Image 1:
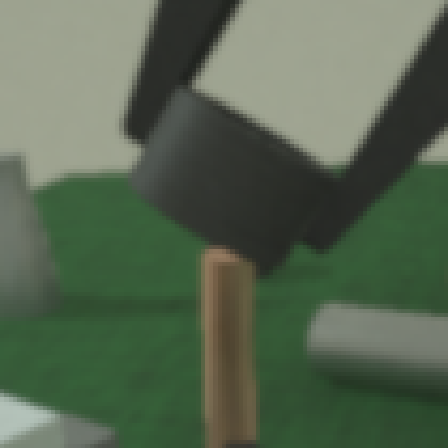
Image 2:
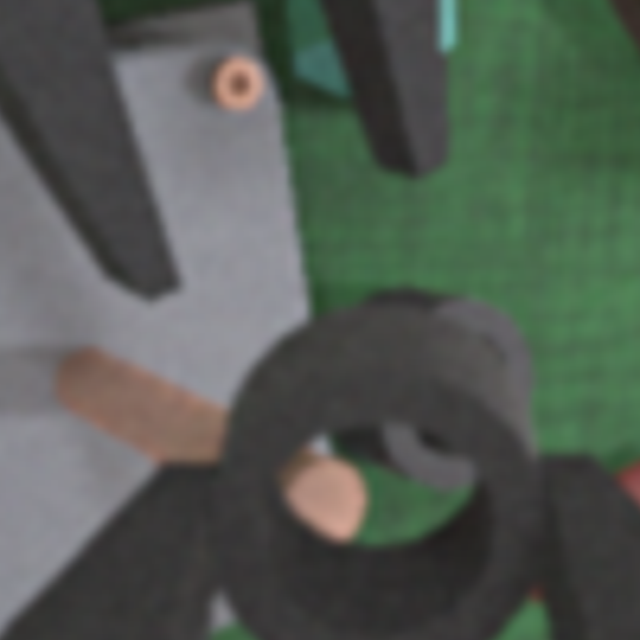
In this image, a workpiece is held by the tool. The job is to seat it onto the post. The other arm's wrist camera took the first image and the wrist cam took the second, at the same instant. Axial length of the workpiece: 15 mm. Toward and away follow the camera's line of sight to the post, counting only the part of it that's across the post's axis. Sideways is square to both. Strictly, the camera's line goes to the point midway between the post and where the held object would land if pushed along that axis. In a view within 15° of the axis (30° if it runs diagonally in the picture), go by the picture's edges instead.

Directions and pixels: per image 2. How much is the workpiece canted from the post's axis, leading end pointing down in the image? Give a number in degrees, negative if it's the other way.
-23
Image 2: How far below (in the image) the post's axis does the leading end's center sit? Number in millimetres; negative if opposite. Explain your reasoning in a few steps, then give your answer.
Leading end at (378, 447), post at (324, 506)
Gap along the axis ≈ 6.3 mm
Pushed straight on, it lands at (340, 430)
Its miss has a component of 75.0 px up in the image
Scale that way ≈ 12.39 px/mm
Offset = 75.0 / 12.39 = 6.1 mm
Final answer: -6.1
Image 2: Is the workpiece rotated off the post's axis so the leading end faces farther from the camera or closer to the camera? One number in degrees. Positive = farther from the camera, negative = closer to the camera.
22
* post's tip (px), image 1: (227, 254)
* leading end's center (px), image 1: (205, 221)
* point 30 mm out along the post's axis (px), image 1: (224, 43)
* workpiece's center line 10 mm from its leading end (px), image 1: (242, 158)
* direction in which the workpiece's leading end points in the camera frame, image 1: [-0.50, 0.84, 0.20]
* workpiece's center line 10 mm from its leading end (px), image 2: (379, 503)
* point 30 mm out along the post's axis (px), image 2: (533, 617)
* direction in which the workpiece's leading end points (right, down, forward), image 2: [-0.09, -0.23, 0.97]
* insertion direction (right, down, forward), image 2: [-0.58, -0.07, 0.81]
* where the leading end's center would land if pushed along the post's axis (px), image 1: (206, 265)
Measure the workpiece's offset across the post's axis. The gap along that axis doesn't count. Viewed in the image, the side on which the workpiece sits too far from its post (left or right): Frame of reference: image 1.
Left
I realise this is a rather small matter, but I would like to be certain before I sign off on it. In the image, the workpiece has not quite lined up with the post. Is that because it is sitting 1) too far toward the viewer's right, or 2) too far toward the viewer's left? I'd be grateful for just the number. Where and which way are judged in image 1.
2
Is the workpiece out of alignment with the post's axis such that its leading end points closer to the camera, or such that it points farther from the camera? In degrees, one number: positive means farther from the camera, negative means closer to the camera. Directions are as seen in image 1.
-2
